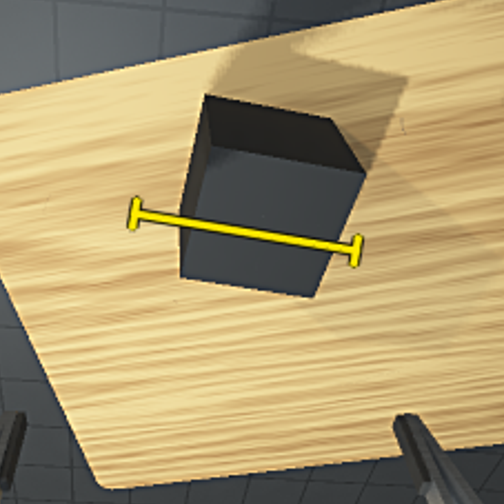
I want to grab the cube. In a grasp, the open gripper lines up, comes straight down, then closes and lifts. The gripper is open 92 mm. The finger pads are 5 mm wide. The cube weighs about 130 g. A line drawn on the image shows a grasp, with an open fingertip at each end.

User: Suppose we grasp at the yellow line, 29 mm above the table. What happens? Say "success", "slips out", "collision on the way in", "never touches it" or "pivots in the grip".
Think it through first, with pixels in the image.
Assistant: Open fingertips: (134, 213) and (356, 250)
Way in: clear.
The fingers overlap it by 23 mm from their tips.
Width at the pads: 52 mm
Once gripped, the pads press on it head-on.
Weight: about 130 g
Center of mass: (258, 195), 16 mm horizontally from the middle of where it's gripped
The pads can hold that.
Answer: success
